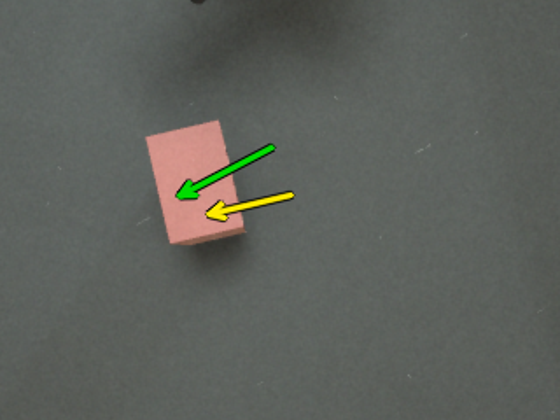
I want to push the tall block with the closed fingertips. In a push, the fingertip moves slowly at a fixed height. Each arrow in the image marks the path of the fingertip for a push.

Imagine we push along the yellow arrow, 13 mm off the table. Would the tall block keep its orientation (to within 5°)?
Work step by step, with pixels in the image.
The push goes from (291, 195) to (209, 214).
In the image, it goes mostly left.
The center of mass is at (202, 190). Projected to the push's height, it's at (206, 196).
The push's line passes below the center of mass.
Pushing left, below the center of mass, turns it clockwise.
Answer: No
